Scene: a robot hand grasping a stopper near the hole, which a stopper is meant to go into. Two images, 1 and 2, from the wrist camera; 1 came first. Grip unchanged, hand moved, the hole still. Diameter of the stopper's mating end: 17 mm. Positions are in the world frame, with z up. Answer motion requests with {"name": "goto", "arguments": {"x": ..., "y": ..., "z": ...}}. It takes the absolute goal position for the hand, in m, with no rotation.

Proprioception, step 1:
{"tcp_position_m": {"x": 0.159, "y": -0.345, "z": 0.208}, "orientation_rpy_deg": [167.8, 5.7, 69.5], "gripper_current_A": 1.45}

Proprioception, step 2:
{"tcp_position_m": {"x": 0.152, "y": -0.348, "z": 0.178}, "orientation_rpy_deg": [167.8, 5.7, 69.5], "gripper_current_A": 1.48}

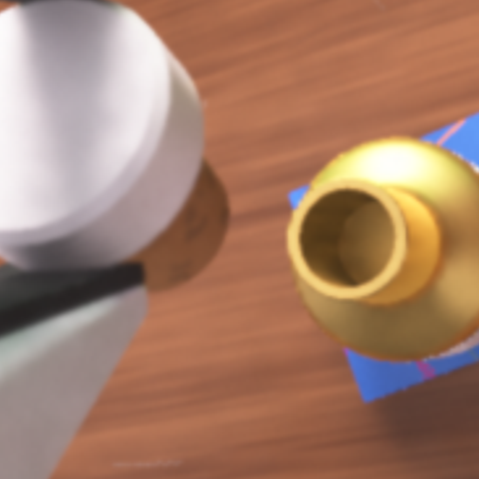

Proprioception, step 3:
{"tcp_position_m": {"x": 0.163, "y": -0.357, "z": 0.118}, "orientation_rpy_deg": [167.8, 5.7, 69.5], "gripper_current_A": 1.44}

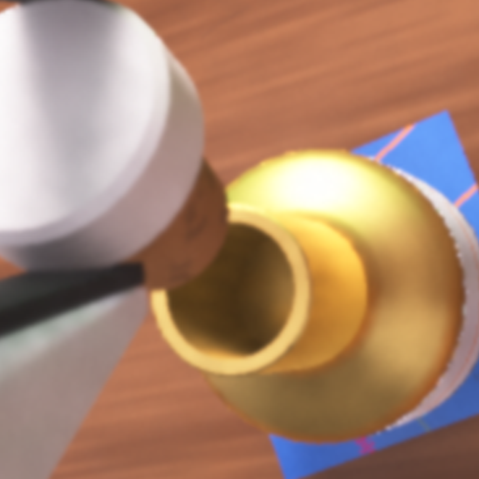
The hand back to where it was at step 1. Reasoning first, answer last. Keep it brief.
Now at {"x": 0.163, "y": -0.357, "z": 0.118}
Move by {"x": -0.004, "y": 0.012, "z": 0.090}
x: 0.163 - 0.004 = 0.159
y: -0.357 + 0.012 = -0.345
z: 0.118 + 0.090 = 0.208
Answer: {"name": "goto", "arguments": {"x": 0.159, "y": -0.345, "z": 0.208}}

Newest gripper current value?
1.44 A
